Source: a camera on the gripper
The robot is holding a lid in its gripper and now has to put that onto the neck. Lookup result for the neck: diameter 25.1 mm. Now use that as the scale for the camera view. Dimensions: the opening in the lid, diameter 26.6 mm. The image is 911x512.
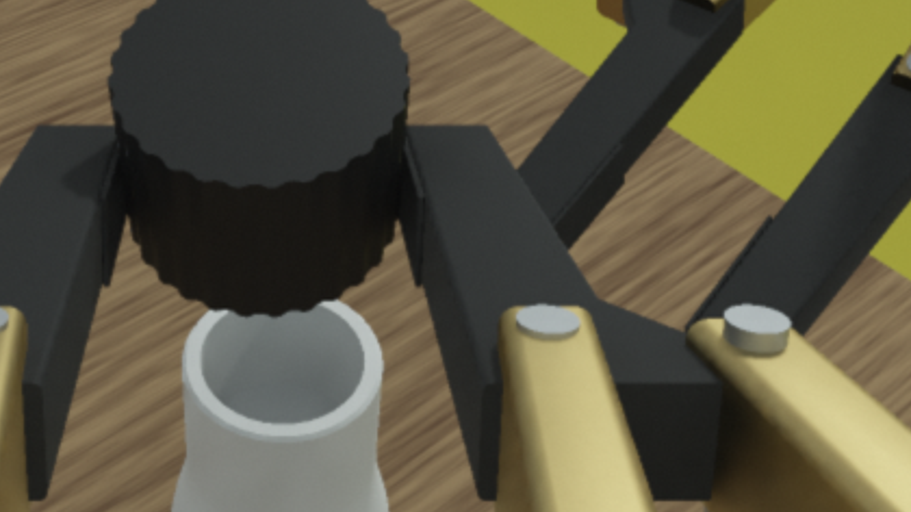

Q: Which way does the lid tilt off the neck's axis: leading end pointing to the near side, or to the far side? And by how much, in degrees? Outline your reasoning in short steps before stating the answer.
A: If it were straight, the lid would be seen about 47° from end-on
It's seen about 38° from end-on
Its rear end leans 47 - 38 = 9° to the near side, so its leading end points to the far side
Answer: Far side, 9°

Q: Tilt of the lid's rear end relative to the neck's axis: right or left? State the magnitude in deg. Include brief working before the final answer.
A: Leading end at (263, 202)
20 mm back along its center line: (259, 80)
If it were straight, that would be at (263, 58)
The difference has a component of 3.9 px left
At about 9.87 px/mm, that's 3.9 / 9.87 = 0.4 mm
Its rear end leans asin(0.4 / 20) = 1° that way, so its leading end points right
Answer: Left, 1°

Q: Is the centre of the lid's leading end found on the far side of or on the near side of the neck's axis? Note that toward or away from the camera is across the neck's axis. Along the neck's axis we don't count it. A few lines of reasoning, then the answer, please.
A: Leading end at (263, 202), neck at (282, 357)
Gap along the axis ≈ 28.4 mm
Pushed straight on, it lands at (263, 372)
Its miss has a component of 14.5 px to the near side
Scale that way ≈ 6.24 px/mm
Offset = 14.5 / 6.24 = 2.3 mm
Answer: Near side

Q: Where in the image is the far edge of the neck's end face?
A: (282, 287)

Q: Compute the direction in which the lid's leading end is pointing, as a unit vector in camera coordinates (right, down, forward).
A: [0.02, 0.68, 0.73]

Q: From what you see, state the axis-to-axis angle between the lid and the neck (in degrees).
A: 10°
